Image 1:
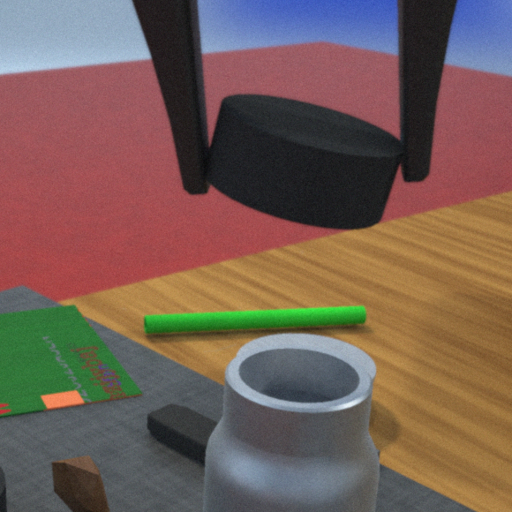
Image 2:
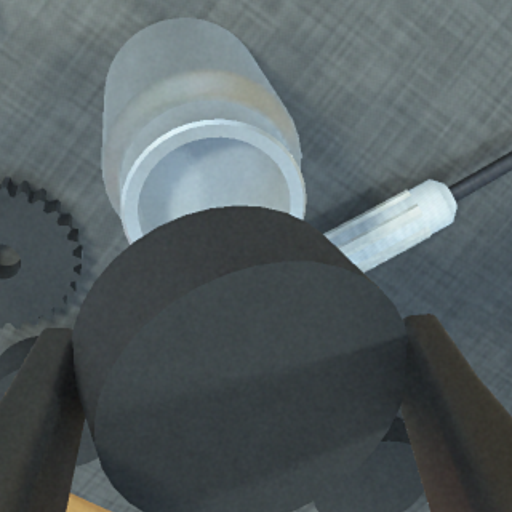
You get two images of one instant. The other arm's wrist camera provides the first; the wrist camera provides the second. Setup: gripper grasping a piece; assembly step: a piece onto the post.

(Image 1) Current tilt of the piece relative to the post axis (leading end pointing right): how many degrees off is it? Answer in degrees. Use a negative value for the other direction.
-12
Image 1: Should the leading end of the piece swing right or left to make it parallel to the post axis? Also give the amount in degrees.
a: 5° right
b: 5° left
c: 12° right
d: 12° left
c
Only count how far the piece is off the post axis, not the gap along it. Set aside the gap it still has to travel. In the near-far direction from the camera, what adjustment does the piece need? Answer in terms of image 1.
Move it nearer the camera.
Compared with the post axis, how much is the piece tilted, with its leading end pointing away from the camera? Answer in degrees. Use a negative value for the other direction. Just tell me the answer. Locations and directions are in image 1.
0
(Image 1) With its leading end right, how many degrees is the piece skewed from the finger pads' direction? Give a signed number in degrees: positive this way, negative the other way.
-19
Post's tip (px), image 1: [298, 374]
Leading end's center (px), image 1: [292, 193]
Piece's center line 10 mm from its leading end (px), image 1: [305, 148]
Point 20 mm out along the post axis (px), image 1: [305, 291]
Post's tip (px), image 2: [214, 209]
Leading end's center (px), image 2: [218, 340]
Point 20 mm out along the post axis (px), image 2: [230, 263]
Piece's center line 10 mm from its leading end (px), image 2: [245, 383]
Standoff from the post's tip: 42 mm
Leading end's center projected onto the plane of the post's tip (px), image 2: [189, 207]
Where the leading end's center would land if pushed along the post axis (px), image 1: [279, 370]
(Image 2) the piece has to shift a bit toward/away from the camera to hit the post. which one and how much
away, 2 mm
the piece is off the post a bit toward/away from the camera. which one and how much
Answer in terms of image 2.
toward, 2 mm
